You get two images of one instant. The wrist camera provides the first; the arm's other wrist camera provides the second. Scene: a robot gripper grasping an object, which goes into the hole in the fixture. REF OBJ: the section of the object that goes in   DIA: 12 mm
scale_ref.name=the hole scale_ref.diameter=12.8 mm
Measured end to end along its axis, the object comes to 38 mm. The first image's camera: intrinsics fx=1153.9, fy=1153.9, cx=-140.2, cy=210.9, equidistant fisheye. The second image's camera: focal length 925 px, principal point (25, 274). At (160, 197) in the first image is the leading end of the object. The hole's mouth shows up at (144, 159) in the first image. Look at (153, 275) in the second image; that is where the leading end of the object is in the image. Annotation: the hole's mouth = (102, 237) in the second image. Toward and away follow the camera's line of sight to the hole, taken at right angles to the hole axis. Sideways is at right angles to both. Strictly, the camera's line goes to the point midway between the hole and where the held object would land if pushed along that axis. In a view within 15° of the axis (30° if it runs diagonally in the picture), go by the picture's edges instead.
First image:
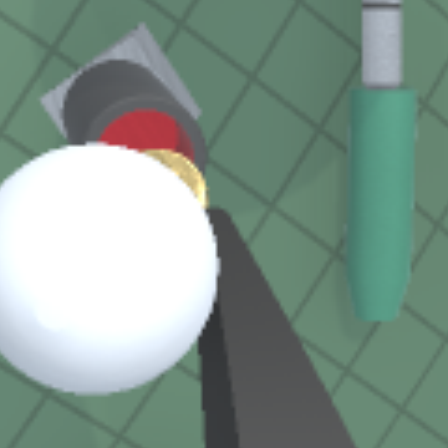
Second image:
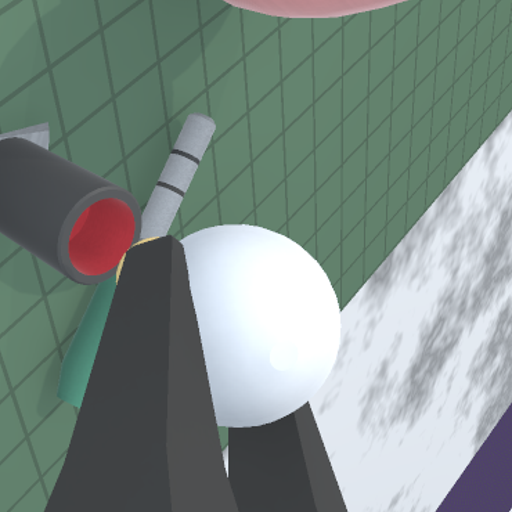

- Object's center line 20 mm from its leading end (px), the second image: (211, 311)
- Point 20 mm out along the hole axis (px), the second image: (189, 288)
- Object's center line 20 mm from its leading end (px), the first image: (112, 249)
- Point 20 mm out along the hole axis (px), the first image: (171, 205)
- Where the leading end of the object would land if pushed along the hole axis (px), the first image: (143, 168)
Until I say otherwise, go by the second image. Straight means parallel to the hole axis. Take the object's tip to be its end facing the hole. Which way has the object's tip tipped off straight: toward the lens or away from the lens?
Away from the lens, by 23°.
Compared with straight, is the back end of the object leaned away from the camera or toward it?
Toward the camera
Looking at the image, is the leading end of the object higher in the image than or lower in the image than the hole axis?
Lower
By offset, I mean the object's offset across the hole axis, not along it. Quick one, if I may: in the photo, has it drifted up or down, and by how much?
Down, 1.1 mm
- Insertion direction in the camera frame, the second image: [-0.54, -0.38, 0.75]
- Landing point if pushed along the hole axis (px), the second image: (98, 243)
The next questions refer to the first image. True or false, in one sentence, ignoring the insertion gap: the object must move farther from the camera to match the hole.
False, it must not move farther from the camera.
